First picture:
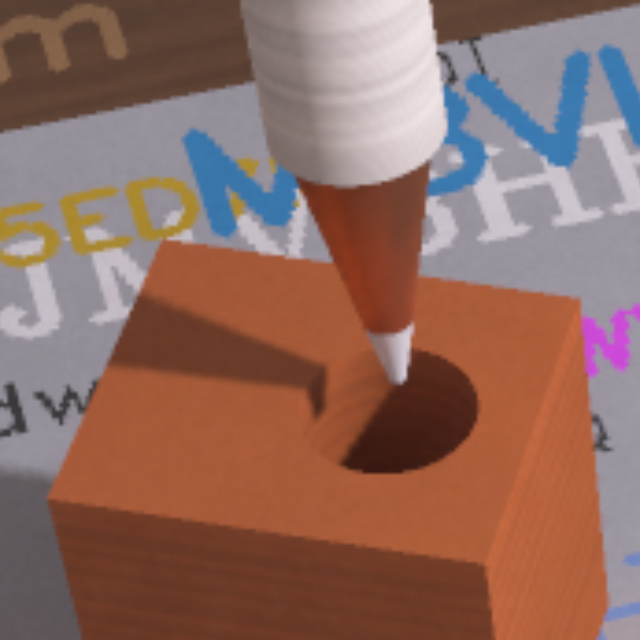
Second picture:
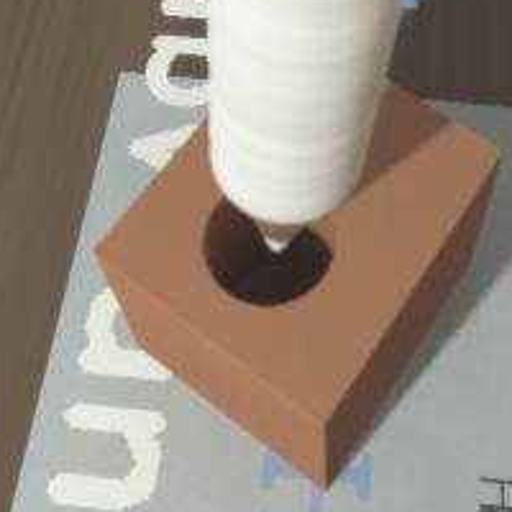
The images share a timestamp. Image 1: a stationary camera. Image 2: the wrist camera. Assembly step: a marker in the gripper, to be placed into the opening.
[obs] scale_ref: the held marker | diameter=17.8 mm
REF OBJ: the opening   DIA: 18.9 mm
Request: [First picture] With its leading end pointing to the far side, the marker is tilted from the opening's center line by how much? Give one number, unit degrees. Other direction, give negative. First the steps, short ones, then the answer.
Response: If it were straight, the marker would be seen about 47° from end-on
It's seen about 52° from end-on
Its rear end leans 52 - 47 = 5° to the far side, so its leading end points to the near side
So: -5
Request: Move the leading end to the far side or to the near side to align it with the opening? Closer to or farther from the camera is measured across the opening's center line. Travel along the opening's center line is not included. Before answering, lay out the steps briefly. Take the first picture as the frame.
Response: The first picture: leading end at (397, 377), opening at (388, 410)
The second picture: leading end at (277, 244), opening at (269, 239)
Let g be the gap along the axis, d the offset away from the first picture's camera, and s the offset to the right in the first picture
s ≈ 1.4 mm
In the first picture it looks 3.1 mm out along the axis: 0.73 g + 0.69 d = 3.1
In the second picture it looks 1.0 mm across the axis (right is positive): 0.92 d - 0.38 s = 1.0
Solving: g = 2.7 mm, d = 1.7 mm
So: Near side
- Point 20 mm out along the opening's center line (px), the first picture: (366, 263)
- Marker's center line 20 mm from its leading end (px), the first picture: (371, 219)
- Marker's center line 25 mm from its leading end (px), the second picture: (285, 168)
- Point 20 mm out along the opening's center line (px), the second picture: (262, 181)
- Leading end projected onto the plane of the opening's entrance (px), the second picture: (277, 251)
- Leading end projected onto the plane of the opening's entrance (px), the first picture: (400, 397)
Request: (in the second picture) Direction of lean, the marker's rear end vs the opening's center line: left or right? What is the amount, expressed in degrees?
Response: Right, 5°
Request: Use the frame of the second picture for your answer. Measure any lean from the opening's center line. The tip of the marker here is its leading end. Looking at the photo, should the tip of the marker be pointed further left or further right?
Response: It should be pointed further right.
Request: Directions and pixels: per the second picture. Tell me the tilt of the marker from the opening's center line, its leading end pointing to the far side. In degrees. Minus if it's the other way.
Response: 1
